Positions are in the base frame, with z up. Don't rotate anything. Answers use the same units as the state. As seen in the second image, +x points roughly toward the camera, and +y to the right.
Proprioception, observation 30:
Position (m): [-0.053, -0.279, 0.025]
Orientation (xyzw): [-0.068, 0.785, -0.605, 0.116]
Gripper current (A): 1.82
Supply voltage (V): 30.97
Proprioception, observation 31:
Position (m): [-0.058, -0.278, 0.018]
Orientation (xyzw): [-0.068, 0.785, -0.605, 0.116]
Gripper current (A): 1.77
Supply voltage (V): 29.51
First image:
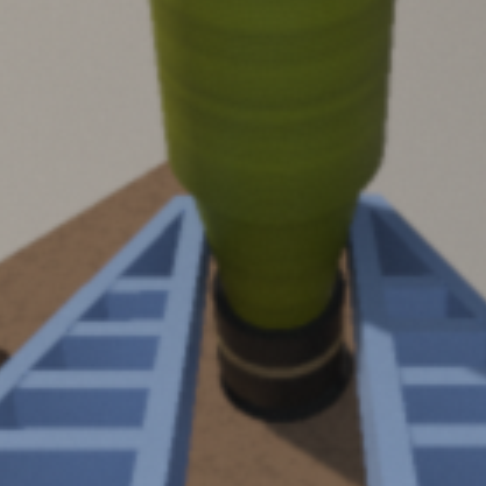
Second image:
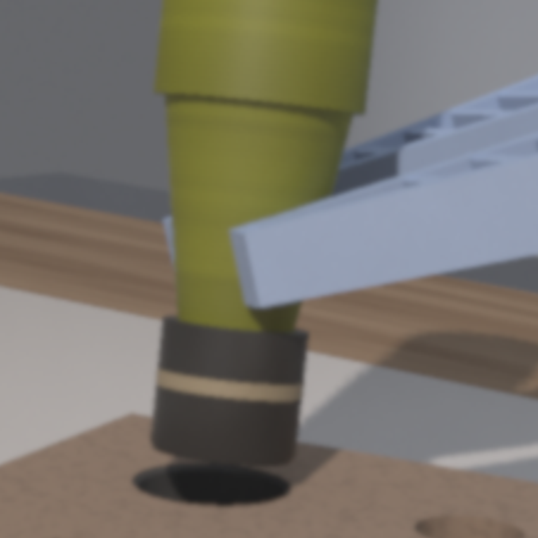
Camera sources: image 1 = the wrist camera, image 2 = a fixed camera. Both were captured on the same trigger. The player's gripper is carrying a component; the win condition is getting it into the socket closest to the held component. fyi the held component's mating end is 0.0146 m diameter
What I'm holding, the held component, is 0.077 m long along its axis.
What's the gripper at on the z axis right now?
0.018 m

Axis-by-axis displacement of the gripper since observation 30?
[-0.005, 0.001, -0.007]
